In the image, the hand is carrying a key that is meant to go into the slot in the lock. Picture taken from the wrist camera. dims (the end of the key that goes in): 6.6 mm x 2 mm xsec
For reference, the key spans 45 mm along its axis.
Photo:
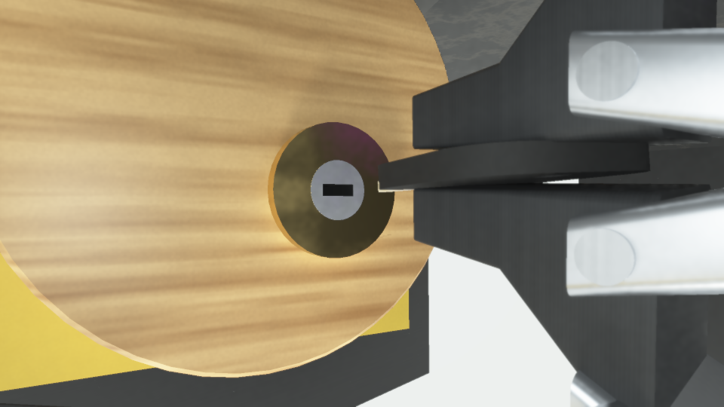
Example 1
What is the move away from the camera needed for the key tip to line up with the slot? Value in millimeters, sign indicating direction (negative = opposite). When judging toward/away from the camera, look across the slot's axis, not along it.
+0.2

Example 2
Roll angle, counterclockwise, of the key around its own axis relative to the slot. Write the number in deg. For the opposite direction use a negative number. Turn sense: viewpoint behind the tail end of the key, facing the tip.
+2

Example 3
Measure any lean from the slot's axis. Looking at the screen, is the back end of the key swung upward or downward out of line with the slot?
upward

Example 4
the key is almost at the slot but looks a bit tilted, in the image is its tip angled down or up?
its tip is angled down.

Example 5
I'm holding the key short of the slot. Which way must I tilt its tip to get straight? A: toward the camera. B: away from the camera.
A

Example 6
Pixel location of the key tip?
(383, 186)

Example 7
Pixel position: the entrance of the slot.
(338, 190)

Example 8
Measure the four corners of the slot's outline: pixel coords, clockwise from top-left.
(322, 183), (353, 184), (353, 196), (322, 195)

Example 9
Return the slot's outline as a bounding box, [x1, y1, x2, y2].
[322, 183, 353, 196]

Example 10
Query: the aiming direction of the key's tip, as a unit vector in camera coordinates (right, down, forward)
[-0.39, 0.03, 0.92]

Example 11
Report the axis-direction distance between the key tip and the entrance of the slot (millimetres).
18.0

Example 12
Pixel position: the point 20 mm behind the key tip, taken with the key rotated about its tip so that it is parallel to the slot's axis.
(457, 180)

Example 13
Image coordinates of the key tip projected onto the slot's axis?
(384, 186)

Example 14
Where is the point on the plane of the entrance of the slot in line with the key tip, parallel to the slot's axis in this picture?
(337, 190)
